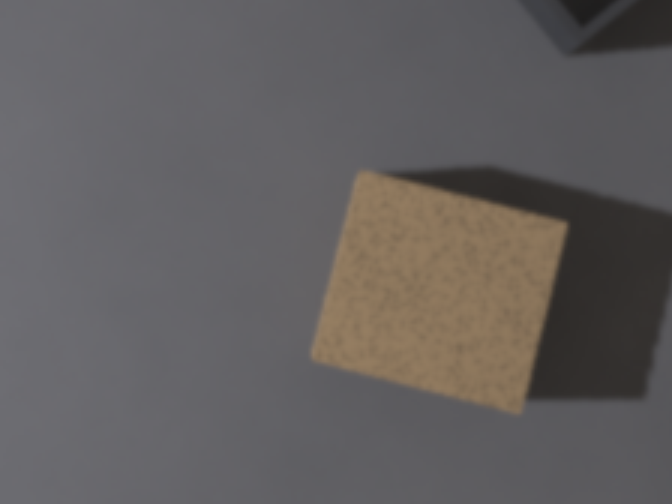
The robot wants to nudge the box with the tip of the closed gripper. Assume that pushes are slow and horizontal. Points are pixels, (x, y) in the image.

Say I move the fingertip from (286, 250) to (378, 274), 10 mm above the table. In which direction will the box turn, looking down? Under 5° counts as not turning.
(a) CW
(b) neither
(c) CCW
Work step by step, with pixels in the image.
In the image, it goes mostly right.
The center of mass is at (435, 289).
The push's line passes through the center of mass.
Pushing right, through the center of mass, slides it with almost no turn.
Answer: b
